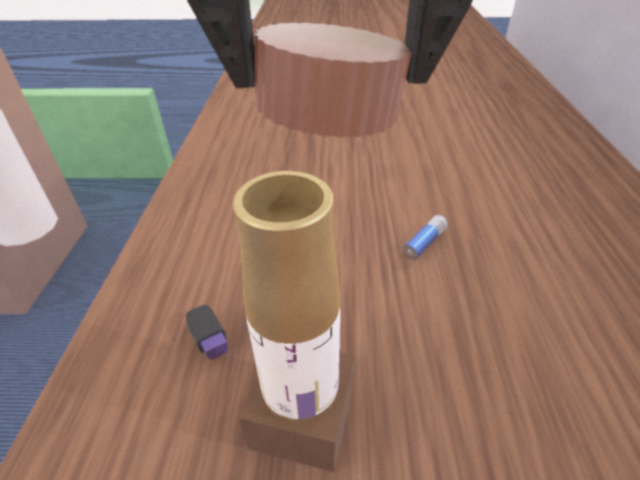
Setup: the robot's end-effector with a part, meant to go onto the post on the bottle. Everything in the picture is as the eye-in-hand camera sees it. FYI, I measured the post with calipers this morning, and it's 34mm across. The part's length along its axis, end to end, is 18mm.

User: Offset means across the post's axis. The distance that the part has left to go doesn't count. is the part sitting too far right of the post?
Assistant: yes

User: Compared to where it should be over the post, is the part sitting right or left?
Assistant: right

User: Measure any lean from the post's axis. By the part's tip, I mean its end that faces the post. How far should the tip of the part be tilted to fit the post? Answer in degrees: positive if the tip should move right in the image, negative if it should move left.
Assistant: +7°

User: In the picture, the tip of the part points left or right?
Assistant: left

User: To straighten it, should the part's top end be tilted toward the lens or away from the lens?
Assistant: Toward the lens, 4 degrees.
